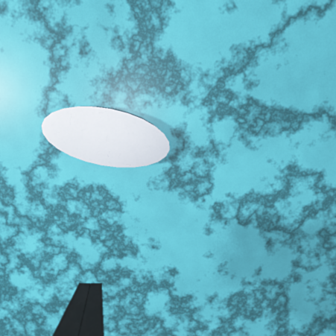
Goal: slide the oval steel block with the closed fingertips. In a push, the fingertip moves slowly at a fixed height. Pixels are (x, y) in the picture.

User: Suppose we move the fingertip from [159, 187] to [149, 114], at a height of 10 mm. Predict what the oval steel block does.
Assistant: It slides, and turns counterclockwise by about 40° (seen from above).
